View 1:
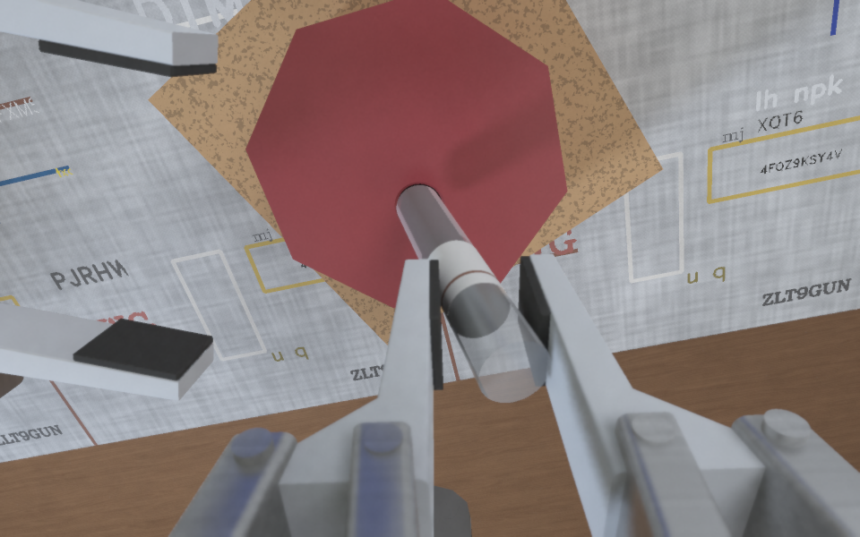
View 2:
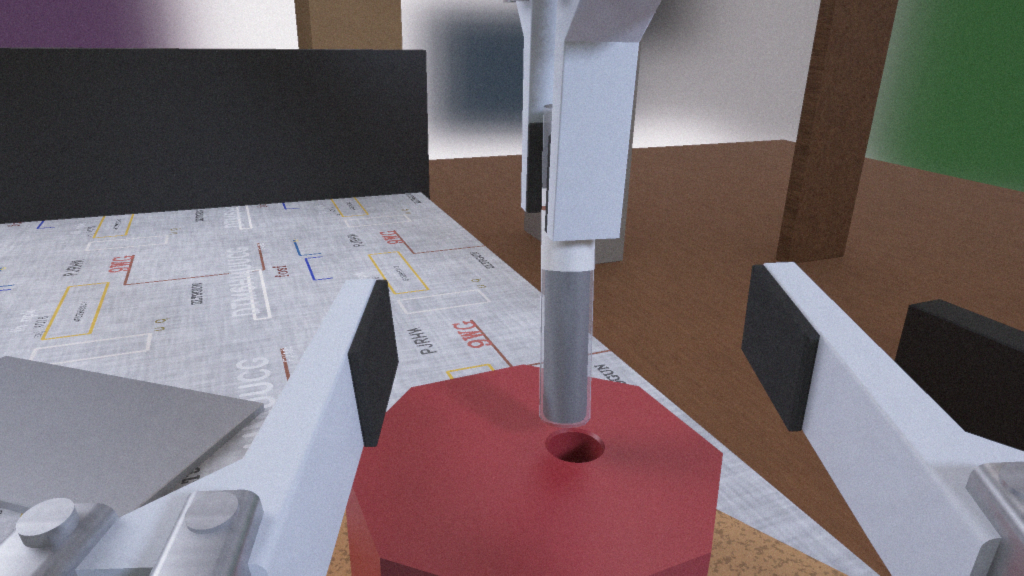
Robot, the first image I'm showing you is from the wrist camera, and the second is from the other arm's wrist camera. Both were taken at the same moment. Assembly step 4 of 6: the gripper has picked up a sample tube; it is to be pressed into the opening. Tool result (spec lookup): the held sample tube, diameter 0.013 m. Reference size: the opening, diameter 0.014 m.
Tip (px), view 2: (564, 420)
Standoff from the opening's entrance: 8.1 mm
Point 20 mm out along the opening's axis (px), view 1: (418, 231)
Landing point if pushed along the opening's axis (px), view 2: (563, 446)
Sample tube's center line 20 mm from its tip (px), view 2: (566, 343)
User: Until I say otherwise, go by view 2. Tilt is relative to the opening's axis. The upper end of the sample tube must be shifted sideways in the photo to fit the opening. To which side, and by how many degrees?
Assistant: Right, 2°
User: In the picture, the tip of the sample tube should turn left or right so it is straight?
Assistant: left
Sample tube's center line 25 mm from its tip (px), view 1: (438, 241)
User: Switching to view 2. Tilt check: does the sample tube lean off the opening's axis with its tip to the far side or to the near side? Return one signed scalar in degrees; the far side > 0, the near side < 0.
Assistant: -13
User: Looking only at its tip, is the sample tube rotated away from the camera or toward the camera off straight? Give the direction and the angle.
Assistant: Toward the camera, 13°
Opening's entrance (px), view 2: (574, 444)
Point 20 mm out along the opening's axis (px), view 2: (579, 377)
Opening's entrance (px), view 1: (419, 206)
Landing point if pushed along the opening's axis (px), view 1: (418, 196)
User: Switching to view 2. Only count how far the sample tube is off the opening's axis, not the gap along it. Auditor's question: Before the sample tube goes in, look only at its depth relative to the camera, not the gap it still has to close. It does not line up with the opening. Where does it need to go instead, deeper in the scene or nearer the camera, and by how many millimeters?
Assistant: Deeper in the scene, 1.3 mm
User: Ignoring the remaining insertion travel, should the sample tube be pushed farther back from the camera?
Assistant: Yes.
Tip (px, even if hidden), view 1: (417, 205)
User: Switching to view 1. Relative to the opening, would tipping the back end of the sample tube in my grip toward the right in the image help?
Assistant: No
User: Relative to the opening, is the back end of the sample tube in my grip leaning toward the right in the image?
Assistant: Yes
